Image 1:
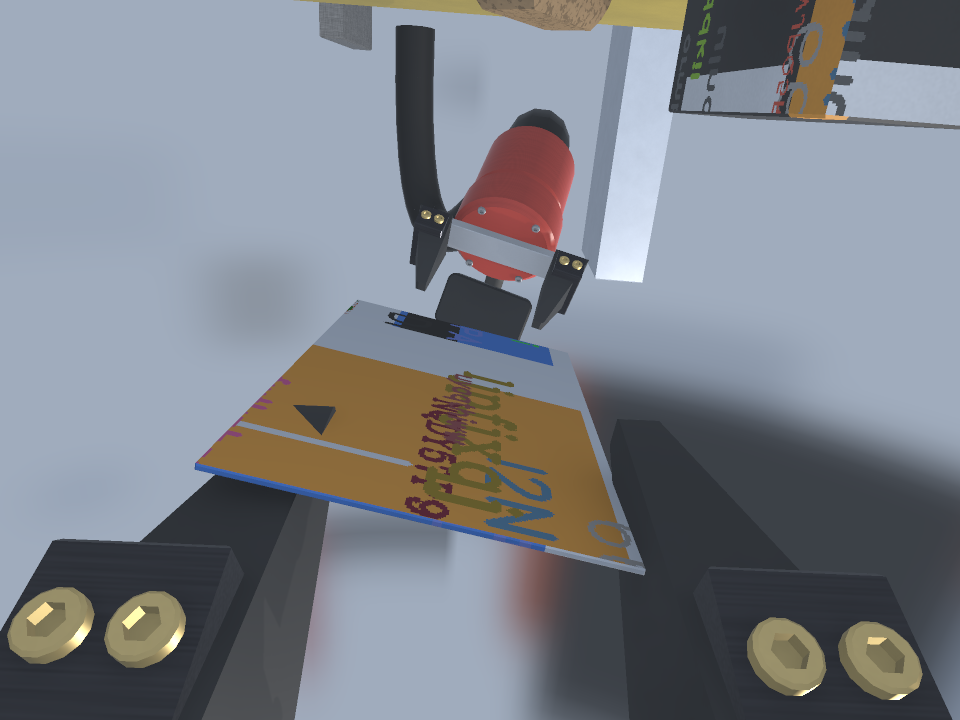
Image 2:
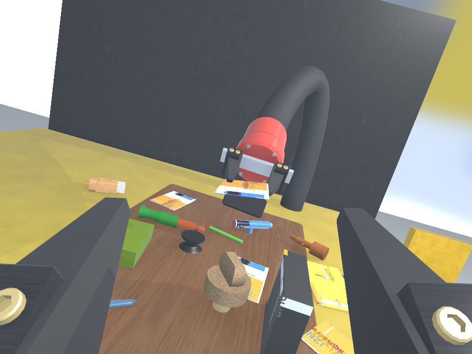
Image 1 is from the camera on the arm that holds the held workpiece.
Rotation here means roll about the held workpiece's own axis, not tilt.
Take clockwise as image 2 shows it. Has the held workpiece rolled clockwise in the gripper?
no

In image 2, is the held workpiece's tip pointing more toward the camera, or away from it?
toward

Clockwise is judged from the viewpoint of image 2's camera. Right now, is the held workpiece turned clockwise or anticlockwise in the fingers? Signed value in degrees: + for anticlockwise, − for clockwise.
12
